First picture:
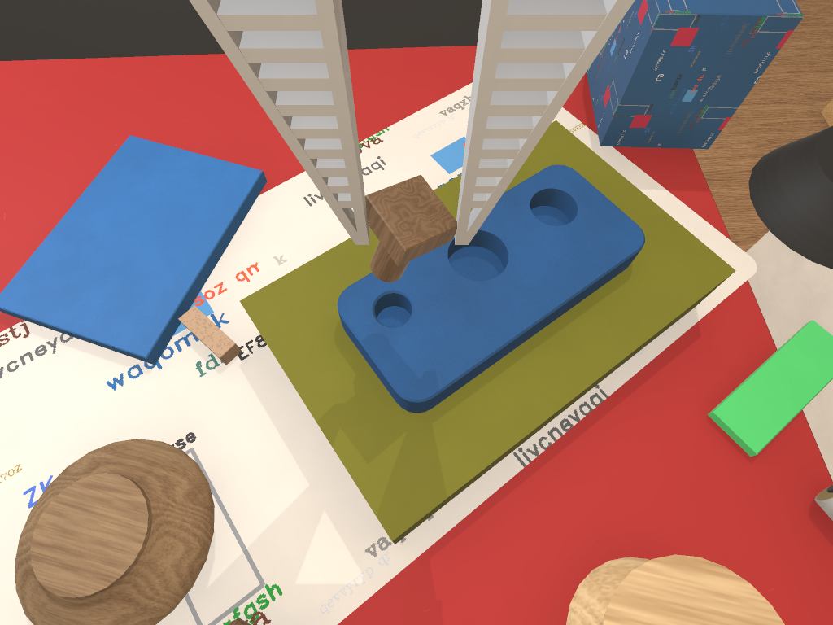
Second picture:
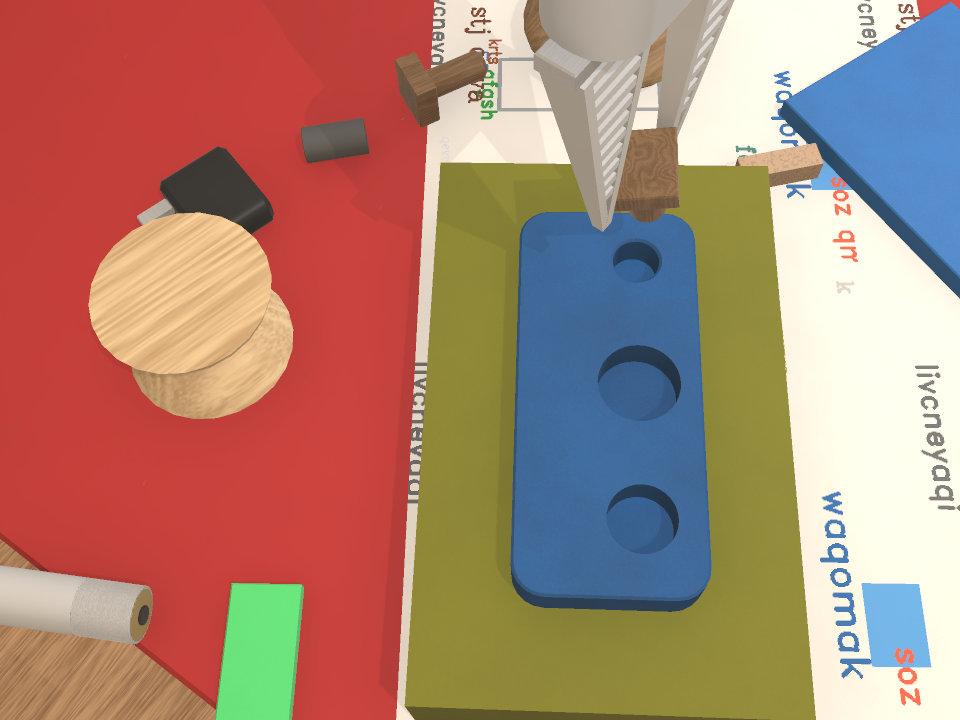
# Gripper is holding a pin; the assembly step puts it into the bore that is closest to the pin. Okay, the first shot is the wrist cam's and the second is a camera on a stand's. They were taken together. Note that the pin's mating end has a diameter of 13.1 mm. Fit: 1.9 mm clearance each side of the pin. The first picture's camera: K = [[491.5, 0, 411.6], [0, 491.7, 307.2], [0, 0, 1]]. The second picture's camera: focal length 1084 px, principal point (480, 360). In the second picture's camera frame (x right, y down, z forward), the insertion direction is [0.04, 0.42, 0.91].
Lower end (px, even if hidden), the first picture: (385, 269)
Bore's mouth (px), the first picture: (393, 308)
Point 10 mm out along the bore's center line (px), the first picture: (392, 298)
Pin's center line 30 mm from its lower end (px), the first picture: (407, 224)
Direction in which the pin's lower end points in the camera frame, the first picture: [-0.28, 0.43, 0.86]
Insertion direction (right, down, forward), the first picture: [0.00, 0.46, 0.89]
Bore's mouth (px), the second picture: (636, 260)
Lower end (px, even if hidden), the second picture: (647, 206)
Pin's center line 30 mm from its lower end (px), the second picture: (641, 173)
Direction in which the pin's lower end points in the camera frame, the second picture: [0.21, 0.20, 0.96]
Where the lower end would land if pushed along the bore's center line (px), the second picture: (638, 256)
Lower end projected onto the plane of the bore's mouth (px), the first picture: (389, 309)
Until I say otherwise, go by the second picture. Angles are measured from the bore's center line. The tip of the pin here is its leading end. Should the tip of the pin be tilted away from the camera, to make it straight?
No
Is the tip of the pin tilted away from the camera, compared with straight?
Yes
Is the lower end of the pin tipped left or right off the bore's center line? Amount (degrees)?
Right, 7°
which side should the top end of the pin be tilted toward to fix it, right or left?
right
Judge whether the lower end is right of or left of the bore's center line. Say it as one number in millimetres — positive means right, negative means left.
0.4
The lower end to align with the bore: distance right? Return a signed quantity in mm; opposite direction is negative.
-0.4
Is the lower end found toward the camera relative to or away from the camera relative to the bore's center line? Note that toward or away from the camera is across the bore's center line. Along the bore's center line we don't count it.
Away
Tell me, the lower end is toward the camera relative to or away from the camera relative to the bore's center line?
Away
